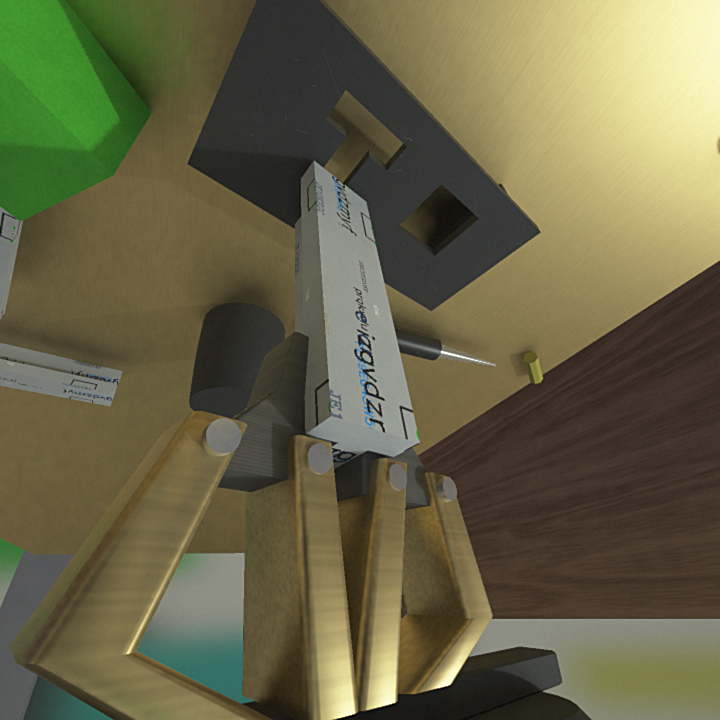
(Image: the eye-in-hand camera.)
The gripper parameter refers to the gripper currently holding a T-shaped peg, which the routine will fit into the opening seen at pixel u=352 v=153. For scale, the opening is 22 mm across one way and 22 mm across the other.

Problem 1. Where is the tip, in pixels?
(321, 207)
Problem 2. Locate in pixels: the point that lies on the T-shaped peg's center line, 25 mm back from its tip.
(325, 256)
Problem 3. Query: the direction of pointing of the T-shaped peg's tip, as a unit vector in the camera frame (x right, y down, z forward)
[-0.11, -0.79, 0.60]
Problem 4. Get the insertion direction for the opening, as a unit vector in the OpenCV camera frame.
[-0.05, -0.83, 0.56]
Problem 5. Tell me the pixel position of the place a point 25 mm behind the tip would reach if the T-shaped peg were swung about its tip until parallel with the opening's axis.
(320, 260)
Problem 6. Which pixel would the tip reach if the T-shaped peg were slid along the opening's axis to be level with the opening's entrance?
(321, 203)
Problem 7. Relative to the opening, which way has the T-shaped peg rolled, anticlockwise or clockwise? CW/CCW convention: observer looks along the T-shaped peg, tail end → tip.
clockwise
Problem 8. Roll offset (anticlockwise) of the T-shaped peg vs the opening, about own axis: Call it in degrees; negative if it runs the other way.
-2
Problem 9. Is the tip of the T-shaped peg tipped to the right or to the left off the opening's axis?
left
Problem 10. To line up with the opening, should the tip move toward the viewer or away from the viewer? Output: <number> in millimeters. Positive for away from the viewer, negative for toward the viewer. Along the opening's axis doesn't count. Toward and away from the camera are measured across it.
-15.4
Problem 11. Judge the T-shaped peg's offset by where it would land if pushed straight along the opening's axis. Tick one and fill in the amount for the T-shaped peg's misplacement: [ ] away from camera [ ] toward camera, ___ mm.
Away from camera, 15.4 mm
